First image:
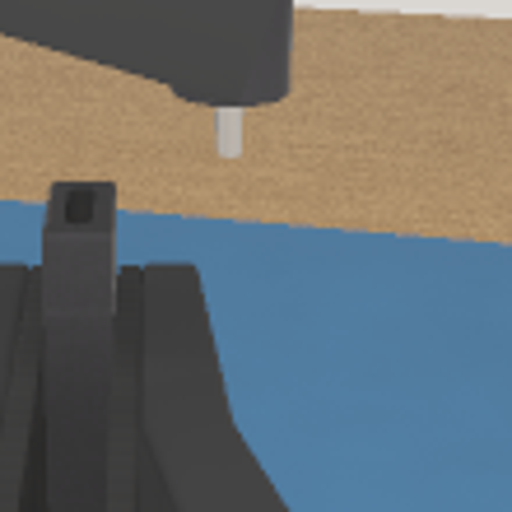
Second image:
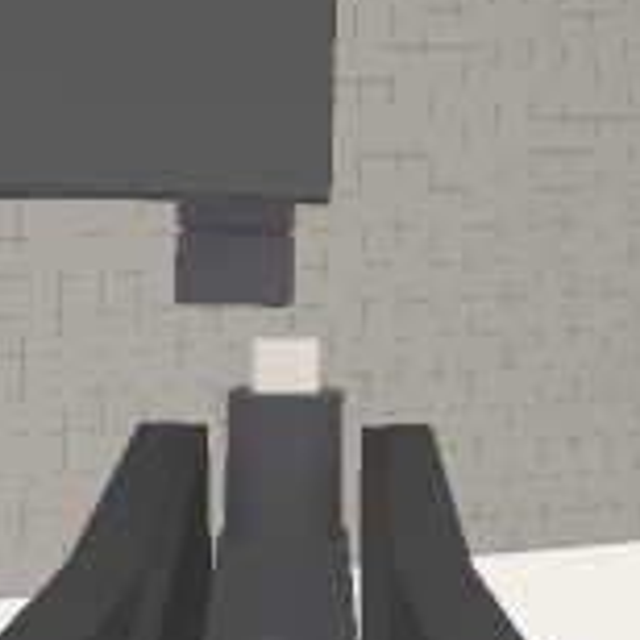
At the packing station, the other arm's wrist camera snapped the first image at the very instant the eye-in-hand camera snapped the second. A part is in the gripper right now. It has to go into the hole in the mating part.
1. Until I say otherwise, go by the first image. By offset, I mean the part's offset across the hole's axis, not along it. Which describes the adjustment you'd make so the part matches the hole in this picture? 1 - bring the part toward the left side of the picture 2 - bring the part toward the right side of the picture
1
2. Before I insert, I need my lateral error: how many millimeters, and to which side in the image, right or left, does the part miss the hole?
12.1 mm, right
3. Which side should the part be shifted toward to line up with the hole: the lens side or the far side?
the lens side
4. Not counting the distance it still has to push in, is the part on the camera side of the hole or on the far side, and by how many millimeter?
On the far side, 4.0 mm.
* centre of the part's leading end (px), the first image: (228, 142)
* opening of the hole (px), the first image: (79, 205)
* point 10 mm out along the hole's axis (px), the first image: (77, 88)
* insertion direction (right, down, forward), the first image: [0.00, 0.96, 0.29]
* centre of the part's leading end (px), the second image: (286, 337)
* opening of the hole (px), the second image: (235, 304)
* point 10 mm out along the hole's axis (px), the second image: (232, 417)
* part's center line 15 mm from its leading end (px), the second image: (284, 491)
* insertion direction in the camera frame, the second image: [0.02, -1.00, 0.06]
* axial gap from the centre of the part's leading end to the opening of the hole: 3.8 mm
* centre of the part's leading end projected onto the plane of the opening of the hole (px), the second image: (287, 299)
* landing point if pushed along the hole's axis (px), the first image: (227, 185)
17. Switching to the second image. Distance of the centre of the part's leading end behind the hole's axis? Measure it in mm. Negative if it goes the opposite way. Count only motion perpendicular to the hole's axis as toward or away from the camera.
11.8
